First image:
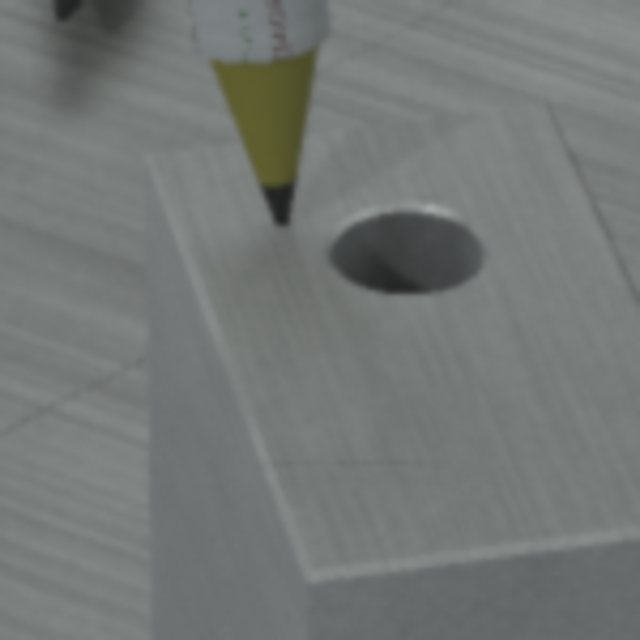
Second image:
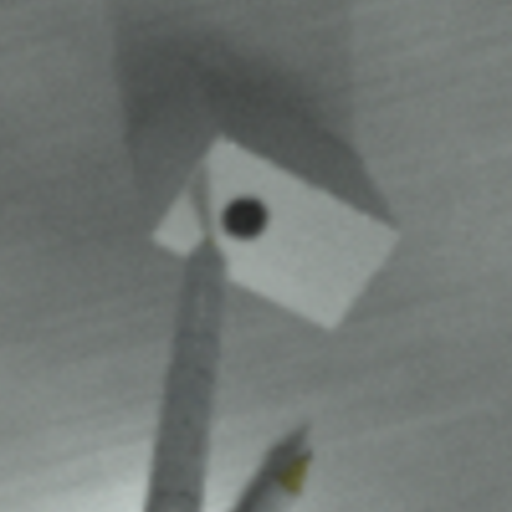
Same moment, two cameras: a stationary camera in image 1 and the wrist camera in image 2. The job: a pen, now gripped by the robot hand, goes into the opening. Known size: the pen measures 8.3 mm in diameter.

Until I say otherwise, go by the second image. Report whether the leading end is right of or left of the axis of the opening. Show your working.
Leading end at (210, 237), opening at (245, 218)
Gap along the axis ≈ 0.2 mm
Pushed straight in, it lands at (209, 237)
Its miss has a component of 39.3 px left
Scale that way ≈ 5.08 px/mm
Offset = 39.3 / 5.08 = 7.7 mm
Answer: left
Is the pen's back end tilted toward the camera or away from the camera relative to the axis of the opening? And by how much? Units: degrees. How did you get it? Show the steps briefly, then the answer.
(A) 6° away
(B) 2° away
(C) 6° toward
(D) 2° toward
Leading end at (210, 237)
50 mm back along its center line: (193, 361)
If it were straight, that would be at (252, 374)
The difference has a component of 27.8 px toward the camera
At about 4.98 px/mm, that's 27.8 / 4.98 = 5.6 mm
Its back end leans asin(5.6 / 50) = 6° that way, so its leading end points away from the camera
Answer: C
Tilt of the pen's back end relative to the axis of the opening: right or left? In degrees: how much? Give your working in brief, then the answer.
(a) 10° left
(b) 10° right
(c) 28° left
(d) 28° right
Leading end at (210, 237)
50 mm back along its center line: (193, 361)
If it were straight, that would be at (252, 374)
The difference has a component of 51.4 px left
At about 5.98 px/mm, that's 51.4 / 5.98 = 8.6 mm
Its back end leans asin(8.6 / 50) = 10° that way, so its leading end points right
Answer: a
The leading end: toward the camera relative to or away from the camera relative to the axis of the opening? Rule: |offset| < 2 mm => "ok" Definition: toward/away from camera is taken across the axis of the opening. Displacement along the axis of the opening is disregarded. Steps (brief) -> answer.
The second image: leading end at (210, 237), opening at (245, 218)
The first image: leading end at (282, 224), opening at (407, 248)
Let g be the gap along the axis, d the offset away from the second image's camera, and s the offset to the right in the second image
s ≈ -7.7 mm
In the second image it looks 1.1 mm out along the axis: 0.47 g + 0.88 d + 0.02 s = 1.1
In the first image it looks 1.4 mm out along the axis: 0.83 g - 0.49 d - 0.25 s = 1.4
Solving: g = 0.2 mm, d = 1.3 mm
Answer: ok
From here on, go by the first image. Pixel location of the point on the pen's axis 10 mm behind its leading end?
(265, 67)
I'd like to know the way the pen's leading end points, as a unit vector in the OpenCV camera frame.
[0.10, 0.85, 0.52]
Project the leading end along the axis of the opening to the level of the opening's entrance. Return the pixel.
(282, 226)
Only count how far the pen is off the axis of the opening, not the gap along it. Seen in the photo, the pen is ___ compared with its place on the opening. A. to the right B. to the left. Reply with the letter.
B
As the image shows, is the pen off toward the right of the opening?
No
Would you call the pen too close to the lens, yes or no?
No
